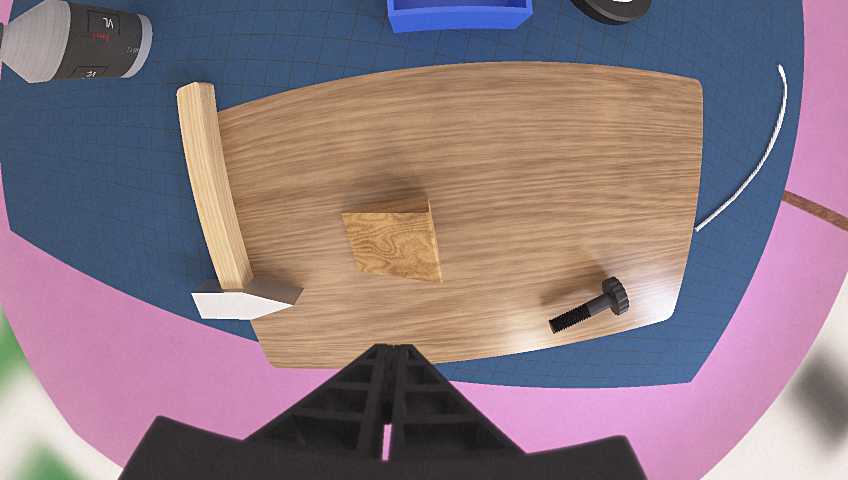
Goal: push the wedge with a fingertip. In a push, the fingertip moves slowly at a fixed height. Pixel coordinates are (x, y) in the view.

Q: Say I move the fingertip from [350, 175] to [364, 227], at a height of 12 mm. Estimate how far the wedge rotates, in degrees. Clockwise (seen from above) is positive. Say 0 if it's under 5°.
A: -23
